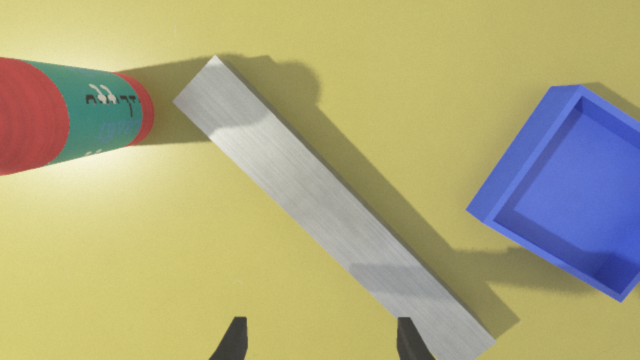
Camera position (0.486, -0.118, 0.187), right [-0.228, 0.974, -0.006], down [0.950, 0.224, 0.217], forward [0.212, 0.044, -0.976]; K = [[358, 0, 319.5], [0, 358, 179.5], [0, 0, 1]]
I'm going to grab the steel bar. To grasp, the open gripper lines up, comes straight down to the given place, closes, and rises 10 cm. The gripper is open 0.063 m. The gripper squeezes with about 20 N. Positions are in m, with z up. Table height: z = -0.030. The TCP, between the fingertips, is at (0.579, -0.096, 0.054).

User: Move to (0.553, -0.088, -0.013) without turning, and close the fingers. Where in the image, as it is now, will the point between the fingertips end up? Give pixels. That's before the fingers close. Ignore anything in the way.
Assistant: (345, 225)

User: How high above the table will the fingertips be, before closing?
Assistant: 0.017 m

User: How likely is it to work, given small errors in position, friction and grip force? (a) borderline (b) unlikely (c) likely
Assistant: b

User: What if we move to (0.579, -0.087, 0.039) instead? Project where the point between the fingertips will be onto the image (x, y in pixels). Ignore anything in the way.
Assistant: (341, 316)

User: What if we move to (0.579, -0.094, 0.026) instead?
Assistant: (327, 298)

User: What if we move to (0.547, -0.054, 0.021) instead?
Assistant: (418, 253)

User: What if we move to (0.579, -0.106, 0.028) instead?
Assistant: (303, 295)

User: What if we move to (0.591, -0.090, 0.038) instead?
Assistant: (327, 336)

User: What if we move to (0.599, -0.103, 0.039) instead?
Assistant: (297, 345)
